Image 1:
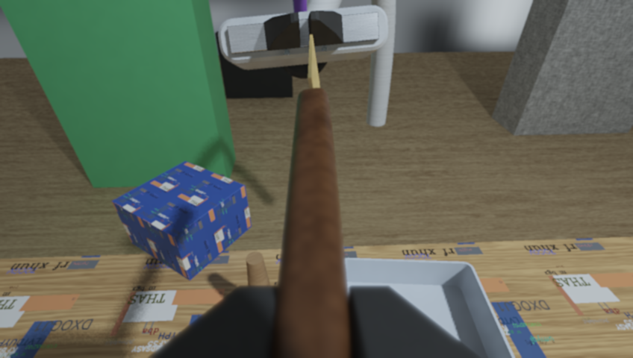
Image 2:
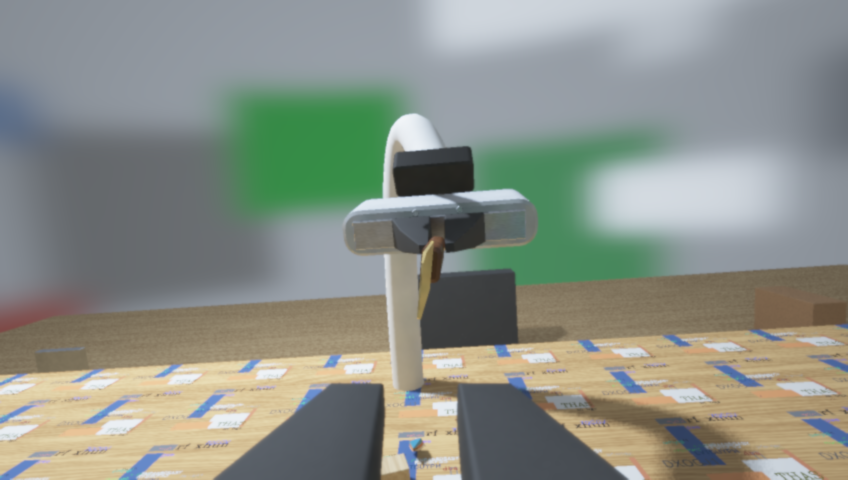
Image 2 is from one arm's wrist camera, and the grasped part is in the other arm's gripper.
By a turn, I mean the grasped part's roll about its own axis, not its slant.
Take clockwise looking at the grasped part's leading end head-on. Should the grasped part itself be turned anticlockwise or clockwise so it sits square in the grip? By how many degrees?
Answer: Anticlockwise, 9°

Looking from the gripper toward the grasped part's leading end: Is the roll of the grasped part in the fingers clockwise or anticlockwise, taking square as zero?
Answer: Anticlockwise

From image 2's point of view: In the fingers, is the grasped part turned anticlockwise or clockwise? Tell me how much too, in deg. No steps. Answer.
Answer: Clockwise, 9°

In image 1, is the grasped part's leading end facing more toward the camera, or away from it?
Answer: Away
